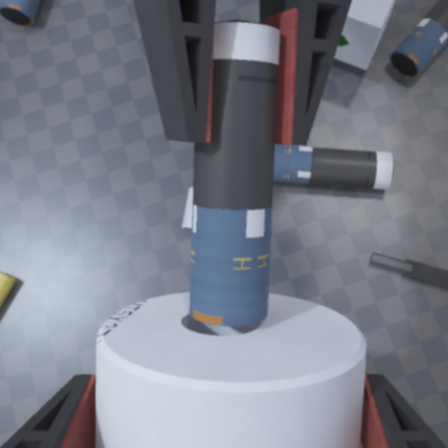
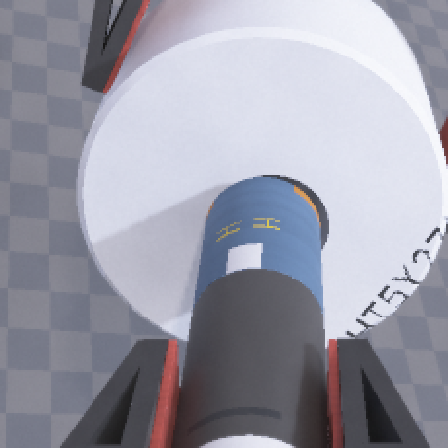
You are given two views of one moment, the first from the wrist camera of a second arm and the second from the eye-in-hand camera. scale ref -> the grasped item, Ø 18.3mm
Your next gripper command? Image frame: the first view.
Move the grasped item 1.7 mm left and 0.5 mm farther from the camera. Then slide it straight in.
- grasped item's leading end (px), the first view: (228, 313)
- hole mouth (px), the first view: (221, 321)
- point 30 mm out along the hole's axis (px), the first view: (225, 194)
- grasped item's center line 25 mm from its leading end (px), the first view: (232, 207)
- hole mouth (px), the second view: (271, 226)
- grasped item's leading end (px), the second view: (263, 227)
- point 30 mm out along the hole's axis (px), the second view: (267, 343)
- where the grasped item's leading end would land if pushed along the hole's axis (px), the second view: (263, 220)
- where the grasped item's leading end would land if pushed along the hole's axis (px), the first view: (228, 322)
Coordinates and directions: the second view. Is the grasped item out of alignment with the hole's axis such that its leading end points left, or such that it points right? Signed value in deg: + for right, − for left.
0
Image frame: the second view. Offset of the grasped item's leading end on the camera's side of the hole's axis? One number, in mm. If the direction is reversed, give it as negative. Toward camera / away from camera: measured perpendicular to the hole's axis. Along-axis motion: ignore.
+1.1
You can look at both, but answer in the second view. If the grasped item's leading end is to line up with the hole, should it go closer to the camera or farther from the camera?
farther
